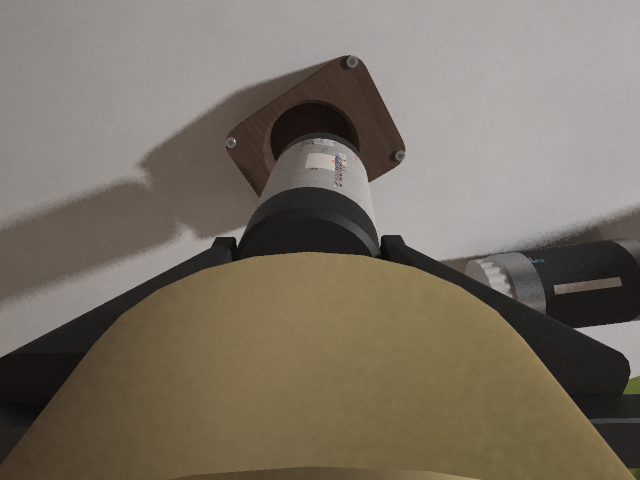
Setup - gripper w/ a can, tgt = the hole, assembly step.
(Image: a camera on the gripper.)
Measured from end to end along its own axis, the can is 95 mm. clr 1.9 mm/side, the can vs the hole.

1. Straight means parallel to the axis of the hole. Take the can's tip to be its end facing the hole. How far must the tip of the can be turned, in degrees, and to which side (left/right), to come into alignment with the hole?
5 degrees, left

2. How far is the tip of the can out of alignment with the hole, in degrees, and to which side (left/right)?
5 degrees, right

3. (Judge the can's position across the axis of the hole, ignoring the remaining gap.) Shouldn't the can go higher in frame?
Yes

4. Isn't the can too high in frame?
No

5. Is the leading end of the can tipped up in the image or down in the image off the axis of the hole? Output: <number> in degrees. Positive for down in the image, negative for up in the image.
-5

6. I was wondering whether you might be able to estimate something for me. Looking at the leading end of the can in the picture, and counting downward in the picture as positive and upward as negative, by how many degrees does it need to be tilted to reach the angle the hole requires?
+5°

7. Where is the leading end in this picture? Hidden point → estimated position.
[320, 177]

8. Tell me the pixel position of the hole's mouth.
[311, 150]

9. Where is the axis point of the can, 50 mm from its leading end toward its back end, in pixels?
[315, 218]

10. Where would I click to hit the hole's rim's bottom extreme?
[311, 193]

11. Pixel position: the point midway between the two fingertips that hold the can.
[308, 254]

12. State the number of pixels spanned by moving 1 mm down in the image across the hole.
1.7

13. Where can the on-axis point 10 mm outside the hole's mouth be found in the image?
[311, 154]

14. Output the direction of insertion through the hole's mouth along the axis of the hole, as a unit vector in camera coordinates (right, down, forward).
[-0.01, -0.42, 0.91]

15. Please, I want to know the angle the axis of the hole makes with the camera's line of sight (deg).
11°

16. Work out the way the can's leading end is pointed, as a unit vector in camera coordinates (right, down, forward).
[0.07, -0.50, 0.86]

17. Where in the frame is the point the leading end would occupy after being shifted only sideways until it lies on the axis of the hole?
[311, 160]

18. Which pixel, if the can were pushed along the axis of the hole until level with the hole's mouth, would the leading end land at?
[319, 166]

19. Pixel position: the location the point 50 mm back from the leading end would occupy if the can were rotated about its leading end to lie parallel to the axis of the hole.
[324, 208]
